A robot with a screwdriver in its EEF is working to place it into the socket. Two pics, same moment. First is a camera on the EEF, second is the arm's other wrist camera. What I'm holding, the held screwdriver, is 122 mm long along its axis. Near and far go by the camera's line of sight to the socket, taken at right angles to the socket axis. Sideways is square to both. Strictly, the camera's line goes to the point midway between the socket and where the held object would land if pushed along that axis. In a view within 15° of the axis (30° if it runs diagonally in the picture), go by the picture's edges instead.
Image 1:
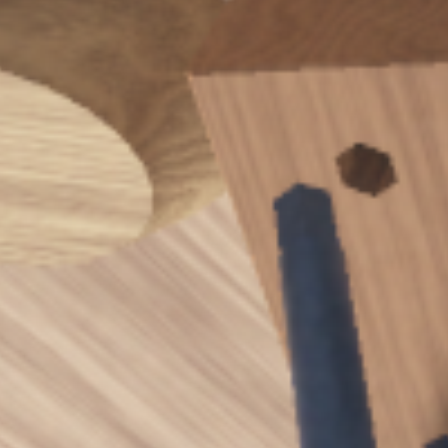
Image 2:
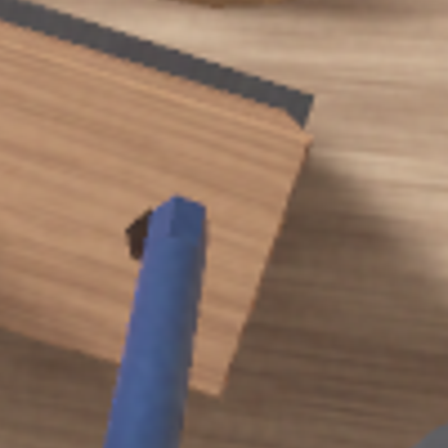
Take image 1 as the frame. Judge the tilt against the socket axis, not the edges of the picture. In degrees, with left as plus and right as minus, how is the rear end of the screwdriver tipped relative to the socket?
-16°

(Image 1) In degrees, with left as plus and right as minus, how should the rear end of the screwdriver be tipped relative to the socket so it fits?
+16°

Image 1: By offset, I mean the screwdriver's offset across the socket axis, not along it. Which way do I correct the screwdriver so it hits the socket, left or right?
right

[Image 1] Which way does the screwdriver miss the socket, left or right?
left

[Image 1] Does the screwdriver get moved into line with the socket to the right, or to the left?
right

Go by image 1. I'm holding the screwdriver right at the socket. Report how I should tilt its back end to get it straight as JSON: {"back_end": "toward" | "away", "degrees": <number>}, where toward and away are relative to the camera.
{"back_end": "away", "degrees": 10}
